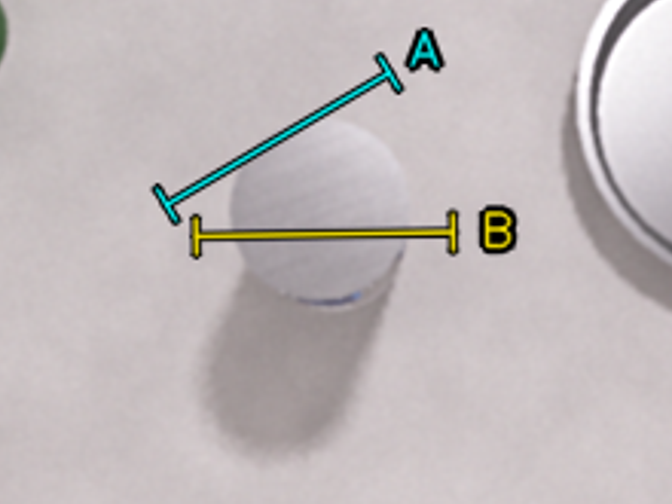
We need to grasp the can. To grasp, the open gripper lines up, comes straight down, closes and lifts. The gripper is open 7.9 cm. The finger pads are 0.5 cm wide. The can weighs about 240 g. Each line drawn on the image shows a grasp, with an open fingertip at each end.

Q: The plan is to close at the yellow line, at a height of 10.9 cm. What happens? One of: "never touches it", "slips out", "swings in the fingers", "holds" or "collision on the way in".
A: holds
